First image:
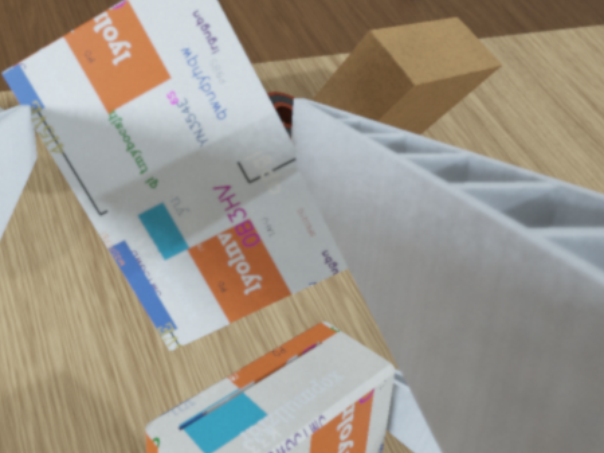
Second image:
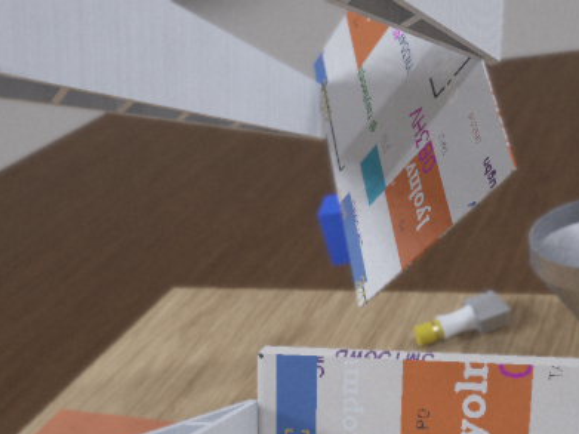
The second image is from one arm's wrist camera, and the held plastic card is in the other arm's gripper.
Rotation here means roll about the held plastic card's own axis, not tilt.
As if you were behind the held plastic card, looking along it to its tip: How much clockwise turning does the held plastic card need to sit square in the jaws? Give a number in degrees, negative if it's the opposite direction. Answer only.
-2
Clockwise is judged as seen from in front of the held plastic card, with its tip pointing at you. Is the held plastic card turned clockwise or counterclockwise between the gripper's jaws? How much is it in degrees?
Counterclockwise, 2 deg
